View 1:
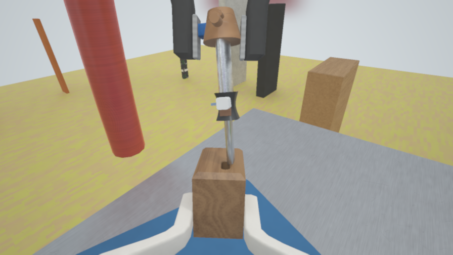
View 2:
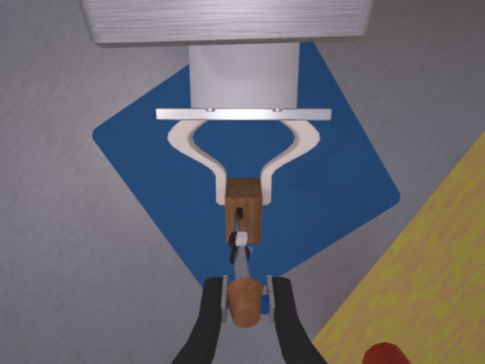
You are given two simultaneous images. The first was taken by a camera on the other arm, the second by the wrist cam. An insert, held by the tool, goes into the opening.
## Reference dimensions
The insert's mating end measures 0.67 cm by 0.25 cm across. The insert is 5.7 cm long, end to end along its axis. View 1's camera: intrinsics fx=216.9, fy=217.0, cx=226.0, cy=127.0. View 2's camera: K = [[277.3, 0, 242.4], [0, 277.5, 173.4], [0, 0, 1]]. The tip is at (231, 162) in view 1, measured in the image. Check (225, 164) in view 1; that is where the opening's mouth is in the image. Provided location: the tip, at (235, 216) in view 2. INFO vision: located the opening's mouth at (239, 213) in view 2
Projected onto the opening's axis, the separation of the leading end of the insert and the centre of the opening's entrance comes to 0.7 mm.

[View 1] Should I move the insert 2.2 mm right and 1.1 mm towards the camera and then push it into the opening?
Not yet. That move goes the wrong way. Tilt the insert's rear end 5° right and 7° towards the camera, pivoting on its tip. Twist it 9° counterclockwise, as seen from its rear end. Move the insert 2.2 mm left and 1.1 mm towards the camera. Then slide it straight in.
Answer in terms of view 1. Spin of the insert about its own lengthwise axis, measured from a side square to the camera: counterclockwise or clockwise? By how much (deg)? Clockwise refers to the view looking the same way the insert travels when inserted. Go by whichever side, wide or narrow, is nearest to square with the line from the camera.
Can't tell exactly from this view: probably between 30° clockwise and 2° clockwise. A closer look or another angle would help.
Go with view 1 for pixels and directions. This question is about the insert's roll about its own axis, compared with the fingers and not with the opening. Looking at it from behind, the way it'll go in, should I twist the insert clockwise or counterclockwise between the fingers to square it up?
counterclockwise
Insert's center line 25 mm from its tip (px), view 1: (227, 100)
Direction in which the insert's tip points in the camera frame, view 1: [0.07, 0.99, 0.16]
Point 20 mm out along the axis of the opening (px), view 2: (239, 236)
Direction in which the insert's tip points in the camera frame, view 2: [-0.10, -0.49, 0.86]
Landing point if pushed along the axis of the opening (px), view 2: (235, 215)
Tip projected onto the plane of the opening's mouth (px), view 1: (231, 163)
